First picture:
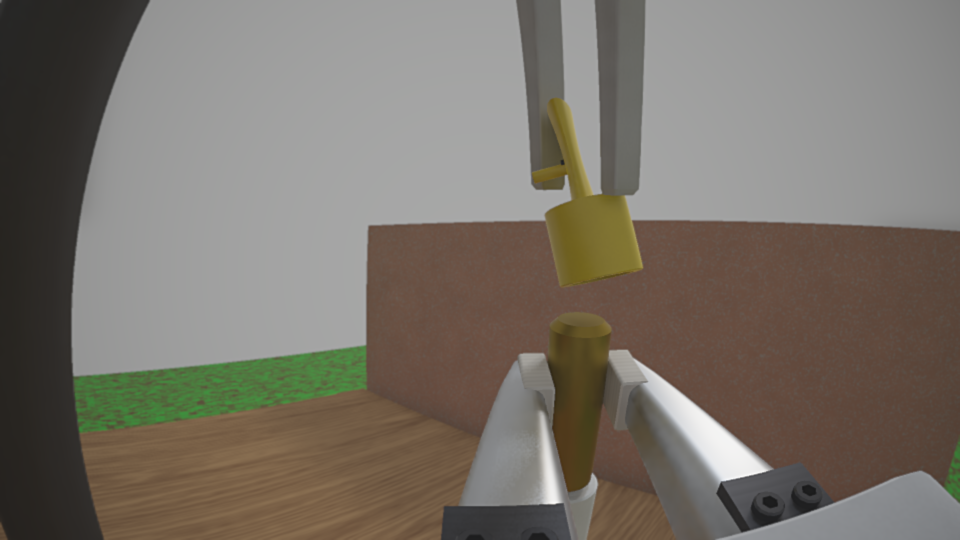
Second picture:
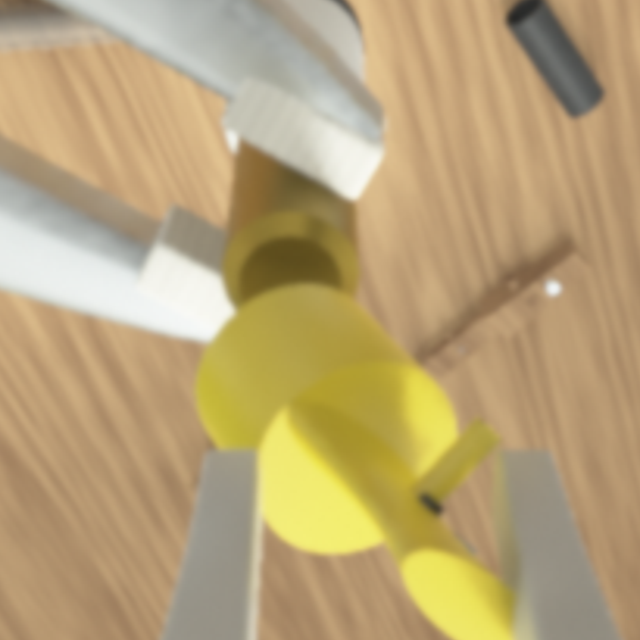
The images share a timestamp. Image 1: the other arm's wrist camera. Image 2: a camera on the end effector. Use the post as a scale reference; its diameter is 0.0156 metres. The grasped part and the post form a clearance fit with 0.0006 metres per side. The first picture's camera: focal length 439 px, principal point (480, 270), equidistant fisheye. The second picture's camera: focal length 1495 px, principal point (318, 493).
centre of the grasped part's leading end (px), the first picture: (601, 278)
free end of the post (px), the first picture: (581, 319)
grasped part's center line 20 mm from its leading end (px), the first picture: (583, 202)
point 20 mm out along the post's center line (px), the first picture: (586, 238)
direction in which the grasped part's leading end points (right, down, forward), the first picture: [0.19, 0.97, -0.11]
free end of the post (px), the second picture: (290, 284)
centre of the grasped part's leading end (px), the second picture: (289, 375)
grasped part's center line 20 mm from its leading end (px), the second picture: (362, 466)
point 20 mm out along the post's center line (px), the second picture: (287, 374)
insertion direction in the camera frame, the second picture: [0.00, -0.56, 0.83]
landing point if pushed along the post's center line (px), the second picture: (290, 333)
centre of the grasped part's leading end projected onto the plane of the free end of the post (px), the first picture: (598, 315)
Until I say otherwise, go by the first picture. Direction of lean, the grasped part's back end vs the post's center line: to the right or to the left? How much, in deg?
16.2° left
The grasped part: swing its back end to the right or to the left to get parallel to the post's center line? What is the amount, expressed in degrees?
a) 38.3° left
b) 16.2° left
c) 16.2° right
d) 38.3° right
c
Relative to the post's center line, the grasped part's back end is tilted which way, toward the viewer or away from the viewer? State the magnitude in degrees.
15.0° away
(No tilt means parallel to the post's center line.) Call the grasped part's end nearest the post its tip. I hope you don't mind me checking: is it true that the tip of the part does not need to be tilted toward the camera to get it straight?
Yes
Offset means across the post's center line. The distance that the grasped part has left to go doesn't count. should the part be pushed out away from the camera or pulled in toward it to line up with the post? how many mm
pulled in toward the camera, 4 mm
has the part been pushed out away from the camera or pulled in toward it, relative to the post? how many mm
pushed out away from the camera, 4 mm
